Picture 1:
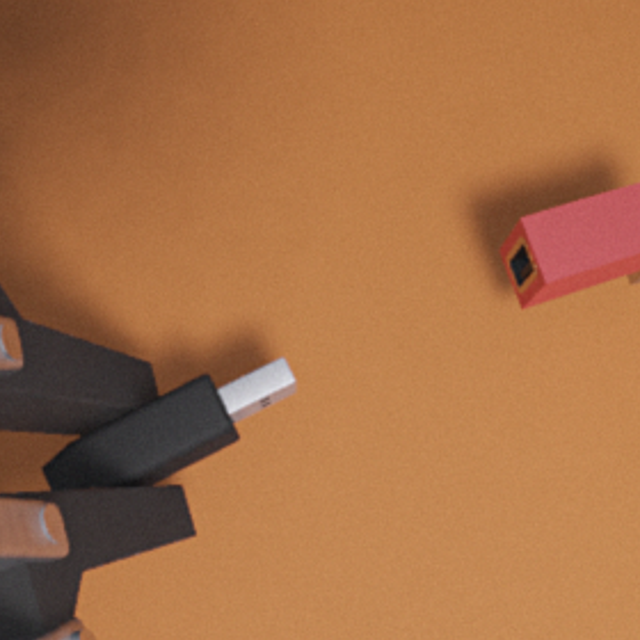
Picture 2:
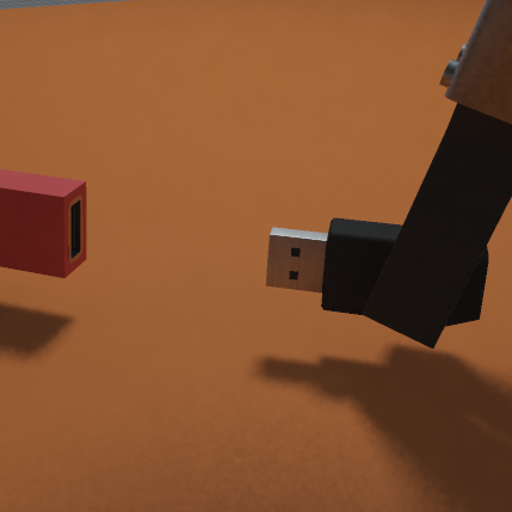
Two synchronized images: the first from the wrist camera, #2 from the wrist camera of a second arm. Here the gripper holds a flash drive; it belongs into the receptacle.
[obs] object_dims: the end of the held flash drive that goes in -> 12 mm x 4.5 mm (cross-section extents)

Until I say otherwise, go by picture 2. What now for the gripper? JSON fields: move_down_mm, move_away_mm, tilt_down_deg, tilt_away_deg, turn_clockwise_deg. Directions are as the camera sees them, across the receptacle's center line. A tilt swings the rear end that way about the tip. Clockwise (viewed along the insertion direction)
{"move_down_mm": 0.9, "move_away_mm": -4.6, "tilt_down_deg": 2, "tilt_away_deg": -6, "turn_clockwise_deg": 0}
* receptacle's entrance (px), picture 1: (521, 266)
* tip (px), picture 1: (290, 374)
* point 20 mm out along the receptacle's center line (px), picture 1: (412, 302)
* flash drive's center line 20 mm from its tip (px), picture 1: (182, 428)
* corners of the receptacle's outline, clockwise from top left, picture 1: (523, 241), (534, 270), (519, 289), (508, 262)
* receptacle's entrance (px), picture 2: (75, 229)
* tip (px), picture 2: (268, 256)
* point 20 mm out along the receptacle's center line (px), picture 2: (159, 243)
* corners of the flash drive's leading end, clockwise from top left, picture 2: (272, 226), (268, 278), (265, 286), (269, 234)
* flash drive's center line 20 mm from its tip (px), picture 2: (365, 268)
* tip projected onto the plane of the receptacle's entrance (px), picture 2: (84, 226)
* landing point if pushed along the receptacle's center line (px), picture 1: (529, 291)
